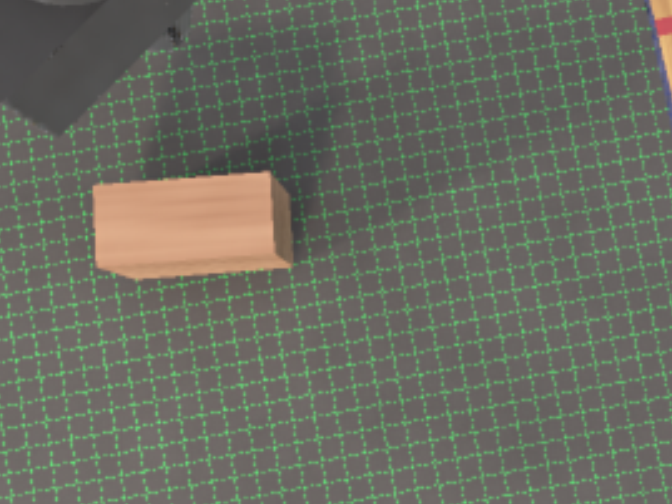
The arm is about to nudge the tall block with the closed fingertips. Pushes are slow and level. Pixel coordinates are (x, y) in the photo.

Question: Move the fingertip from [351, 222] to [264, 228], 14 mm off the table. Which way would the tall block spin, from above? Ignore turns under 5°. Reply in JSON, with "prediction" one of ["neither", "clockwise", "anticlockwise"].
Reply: {"prediction": "neither"}

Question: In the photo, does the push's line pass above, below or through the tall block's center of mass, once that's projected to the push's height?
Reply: Through it

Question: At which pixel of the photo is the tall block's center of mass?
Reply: [198, 228]

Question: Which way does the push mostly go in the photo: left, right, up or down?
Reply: left
